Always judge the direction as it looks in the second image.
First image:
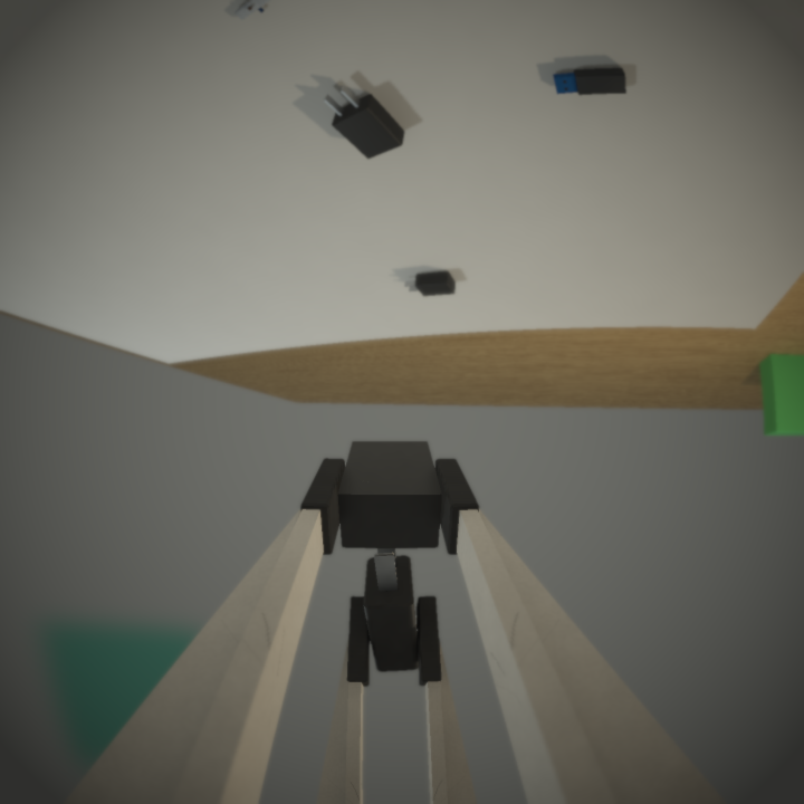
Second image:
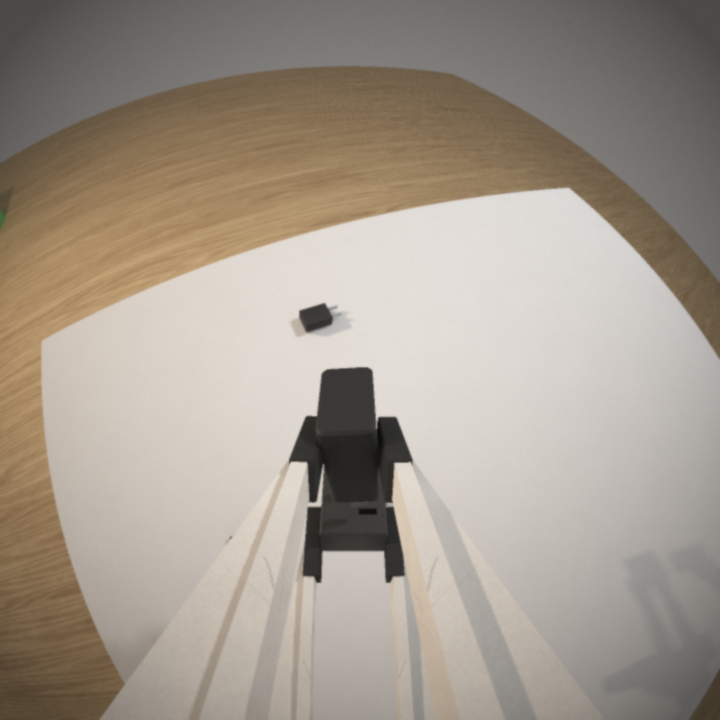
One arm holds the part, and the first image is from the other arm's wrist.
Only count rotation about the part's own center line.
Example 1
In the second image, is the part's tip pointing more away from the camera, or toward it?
Away
